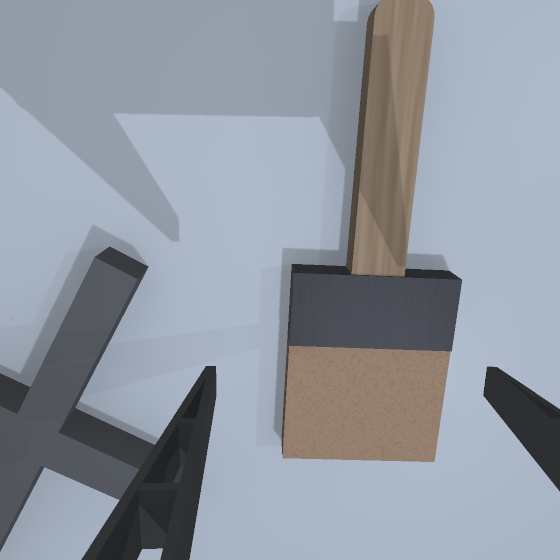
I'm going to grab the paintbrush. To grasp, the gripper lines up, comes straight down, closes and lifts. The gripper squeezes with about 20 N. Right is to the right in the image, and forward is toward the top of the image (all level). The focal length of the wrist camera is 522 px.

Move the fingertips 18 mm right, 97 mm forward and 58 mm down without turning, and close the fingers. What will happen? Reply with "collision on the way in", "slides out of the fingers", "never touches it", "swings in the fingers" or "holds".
holds

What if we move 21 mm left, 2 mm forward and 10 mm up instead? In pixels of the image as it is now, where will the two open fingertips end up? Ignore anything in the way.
(120, 394) and (413, 394)

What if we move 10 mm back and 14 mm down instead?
(221, 391) and (460, 391)

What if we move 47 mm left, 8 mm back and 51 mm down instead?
(91, 337) and (288, 338)

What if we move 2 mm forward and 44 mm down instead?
(227, 314) and (431, 315)

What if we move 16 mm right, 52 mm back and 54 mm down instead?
(275, 442) and (454, 442)

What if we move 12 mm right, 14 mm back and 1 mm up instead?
(264, 431) and (527, 431)
